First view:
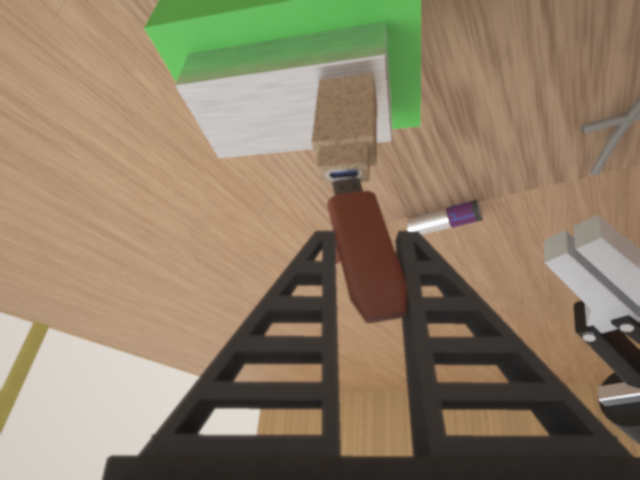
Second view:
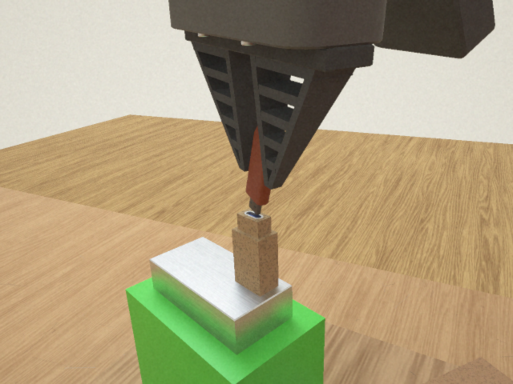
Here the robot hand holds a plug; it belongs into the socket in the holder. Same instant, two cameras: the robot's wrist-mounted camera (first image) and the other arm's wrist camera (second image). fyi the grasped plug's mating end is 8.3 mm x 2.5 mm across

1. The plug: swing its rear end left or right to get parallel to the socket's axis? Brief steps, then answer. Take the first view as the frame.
Leading end at (345, 181)
30 mm back along its center line: (371, 270)
If it were straight, that would be at (340, 275)
The difference has a component of 31.3 px right
At about 4.12 px/mm, that's 31.3 / 4.12 = 7.6 mm
Its rear end leans asin(7.6 / 30) = 15° that way, so its leading end points left
Final answer: Left
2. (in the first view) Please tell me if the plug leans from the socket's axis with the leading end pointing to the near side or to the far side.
Far side
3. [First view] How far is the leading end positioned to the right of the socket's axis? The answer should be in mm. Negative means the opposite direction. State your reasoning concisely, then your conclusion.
Leading end at (345, 181), socket at (343, 174)
Gap along the axis ≈ 2.6 mm
Pushed straight in, it lands at (345, 174)
Its miss has a component of 2.1 px right
Scale that way ≈ 3.47 px/mm
Offset = 2.1 / 3.47 = 0.6 mm
Final answer: +0.6
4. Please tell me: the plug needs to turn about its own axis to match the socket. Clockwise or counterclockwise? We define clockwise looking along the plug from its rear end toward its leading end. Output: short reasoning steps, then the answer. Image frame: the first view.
Across its leading end, its midline runs from (331, 182) to (359, 179)
Matched to the socket, that would run from (331, 185) to (359, 177)
So it's rolled about 12° clockwise
Final answer: Counterclockwise
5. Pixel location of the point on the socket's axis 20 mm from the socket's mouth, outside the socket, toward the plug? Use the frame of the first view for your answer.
(340, 232)
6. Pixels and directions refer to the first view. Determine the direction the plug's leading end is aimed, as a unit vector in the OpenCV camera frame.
[-0.18, -0.81, 0.56]
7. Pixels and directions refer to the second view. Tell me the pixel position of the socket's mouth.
(253, 214)
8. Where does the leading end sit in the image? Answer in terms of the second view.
(254, 210)
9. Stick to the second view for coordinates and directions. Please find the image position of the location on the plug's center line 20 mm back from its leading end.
(260, 171)
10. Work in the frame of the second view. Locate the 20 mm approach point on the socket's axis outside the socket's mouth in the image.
(252, 173)
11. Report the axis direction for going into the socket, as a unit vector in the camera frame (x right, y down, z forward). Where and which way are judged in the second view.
[0.04, 0.93, 0.37]
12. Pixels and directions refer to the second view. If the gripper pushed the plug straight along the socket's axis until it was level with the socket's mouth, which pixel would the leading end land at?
(254, 215)
